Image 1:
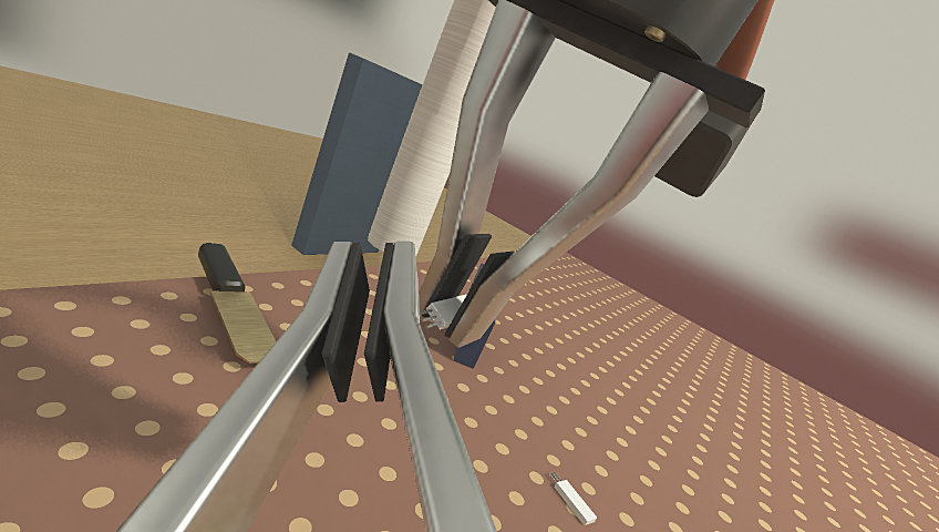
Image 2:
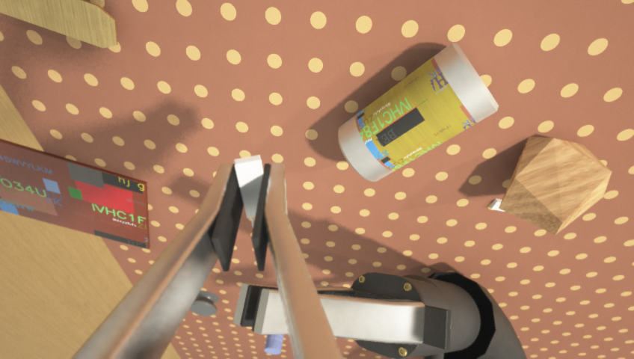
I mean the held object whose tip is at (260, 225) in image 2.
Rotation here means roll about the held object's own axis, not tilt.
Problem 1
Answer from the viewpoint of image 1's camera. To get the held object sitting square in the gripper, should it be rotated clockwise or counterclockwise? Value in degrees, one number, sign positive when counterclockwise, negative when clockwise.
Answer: 16
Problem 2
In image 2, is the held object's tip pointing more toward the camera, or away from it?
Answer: away
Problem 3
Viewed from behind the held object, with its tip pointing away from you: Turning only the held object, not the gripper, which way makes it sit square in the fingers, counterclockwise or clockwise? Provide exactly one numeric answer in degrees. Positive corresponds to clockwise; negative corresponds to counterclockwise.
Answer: 16
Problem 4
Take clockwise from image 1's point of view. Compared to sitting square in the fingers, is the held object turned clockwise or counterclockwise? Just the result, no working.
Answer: clockwise
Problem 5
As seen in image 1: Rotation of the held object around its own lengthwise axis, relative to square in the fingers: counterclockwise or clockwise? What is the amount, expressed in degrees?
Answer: 16 deg clockwise
